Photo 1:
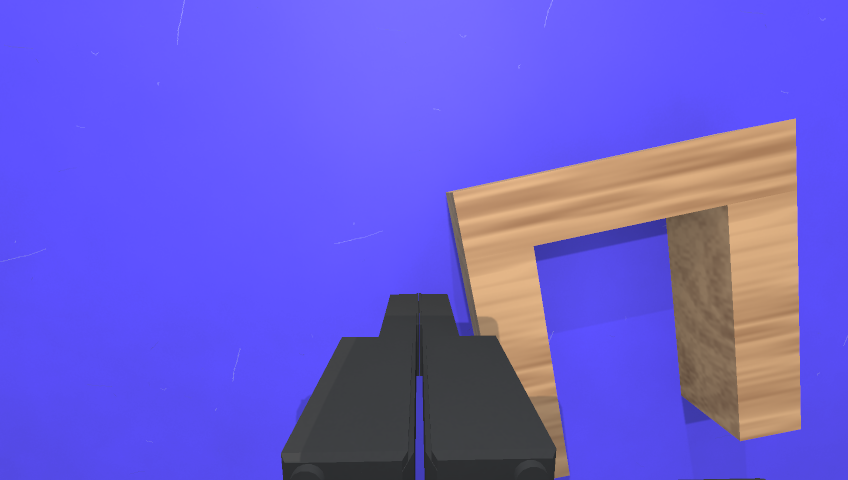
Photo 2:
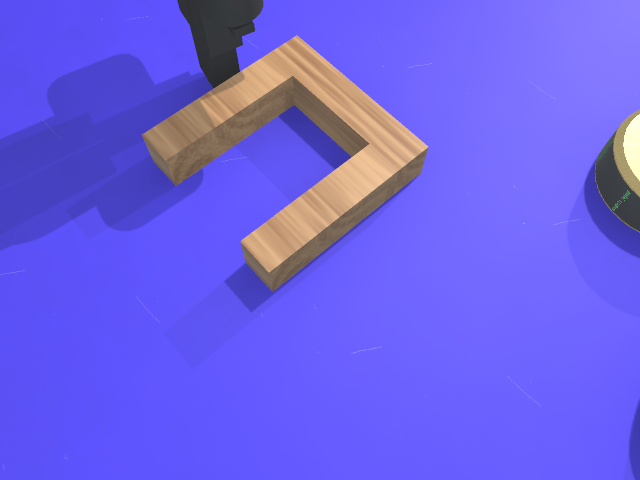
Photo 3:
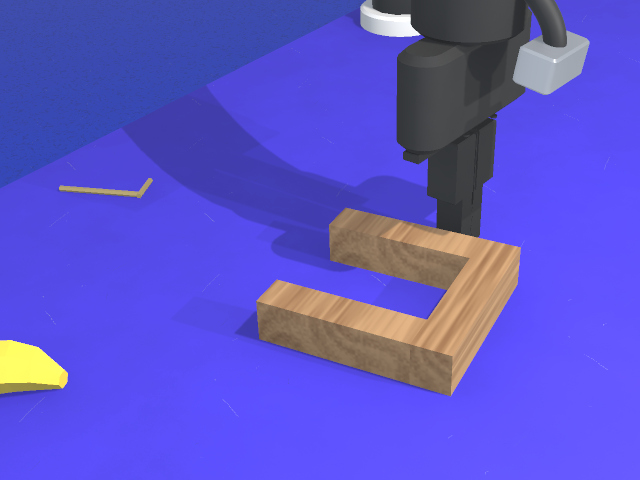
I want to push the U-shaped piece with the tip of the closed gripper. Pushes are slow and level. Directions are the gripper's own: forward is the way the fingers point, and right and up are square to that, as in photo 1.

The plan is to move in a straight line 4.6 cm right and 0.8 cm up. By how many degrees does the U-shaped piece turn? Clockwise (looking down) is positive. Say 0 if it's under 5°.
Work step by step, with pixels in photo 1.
The push goes from (419, 313) to (519, 295).
In photo 1, it goes mostly right.
The center of mass is at (613, 281). Projected to the push's height, it's at (602, 276).
The push's line passes through the center of mass.
Pushing right, through the center of mass, slides it with almost no turn.
Answer: 0
